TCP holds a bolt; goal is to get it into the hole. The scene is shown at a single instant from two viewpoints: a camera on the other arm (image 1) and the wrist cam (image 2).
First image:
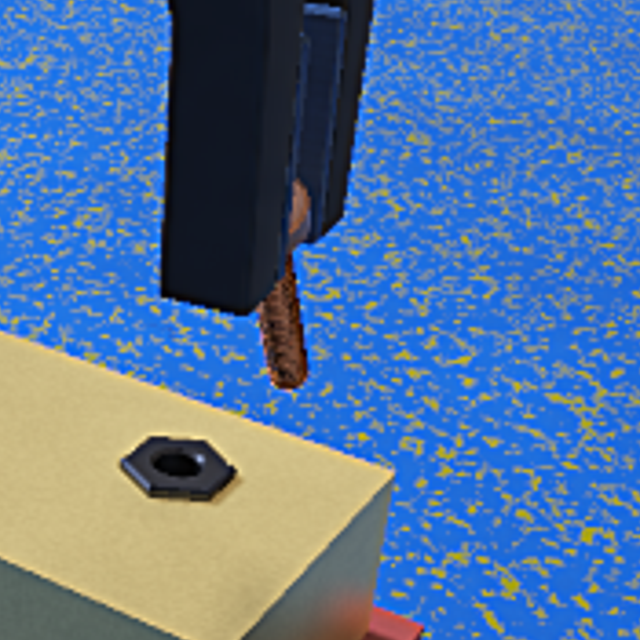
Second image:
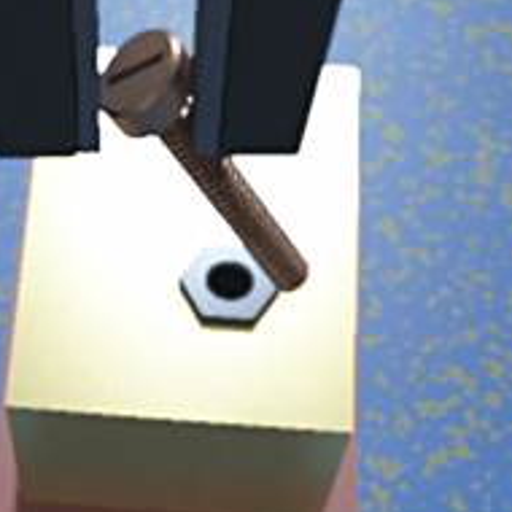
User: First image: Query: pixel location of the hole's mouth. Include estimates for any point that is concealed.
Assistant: (178, 462)
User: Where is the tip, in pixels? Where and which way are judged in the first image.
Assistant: (288, 373)
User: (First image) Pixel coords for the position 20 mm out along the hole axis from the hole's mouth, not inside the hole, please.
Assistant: (193, 316)
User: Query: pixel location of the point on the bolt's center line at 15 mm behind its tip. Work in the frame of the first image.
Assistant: (278, 307)
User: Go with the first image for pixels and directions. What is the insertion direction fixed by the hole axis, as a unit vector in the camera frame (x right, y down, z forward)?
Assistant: [-0.05, 0.91, 0.41]
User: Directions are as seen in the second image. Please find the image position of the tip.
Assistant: (294, 277)
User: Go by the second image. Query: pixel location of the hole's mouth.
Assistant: (229, 280)
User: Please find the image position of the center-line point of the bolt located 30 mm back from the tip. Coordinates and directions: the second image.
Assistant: (163, 106)
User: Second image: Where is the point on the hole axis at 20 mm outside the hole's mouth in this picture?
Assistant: (245, 162)
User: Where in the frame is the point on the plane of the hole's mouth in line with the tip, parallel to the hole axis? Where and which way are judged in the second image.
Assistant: (279, 345)
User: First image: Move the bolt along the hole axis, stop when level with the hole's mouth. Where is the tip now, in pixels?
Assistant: (276, 464)
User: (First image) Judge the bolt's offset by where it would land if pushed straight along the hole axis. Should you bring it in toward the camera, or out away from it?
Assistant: In toward the camera
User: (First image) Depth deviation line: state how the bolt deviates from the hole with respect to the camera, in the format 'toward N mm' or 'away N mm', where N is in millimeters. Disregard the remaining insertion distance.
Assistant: away 2.5 mm
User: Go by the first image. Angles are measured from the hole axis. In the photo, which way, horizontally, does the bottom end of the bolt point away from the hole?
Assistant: Right
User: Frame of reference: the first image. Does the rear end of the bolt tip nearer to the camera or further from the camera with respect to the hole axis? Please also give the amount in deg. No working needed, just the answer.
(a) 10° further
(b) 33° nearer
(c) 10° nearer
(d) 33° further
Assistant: b
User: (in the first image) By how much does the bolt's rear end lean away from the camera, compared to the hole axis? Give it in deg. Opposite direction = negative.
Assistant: -33
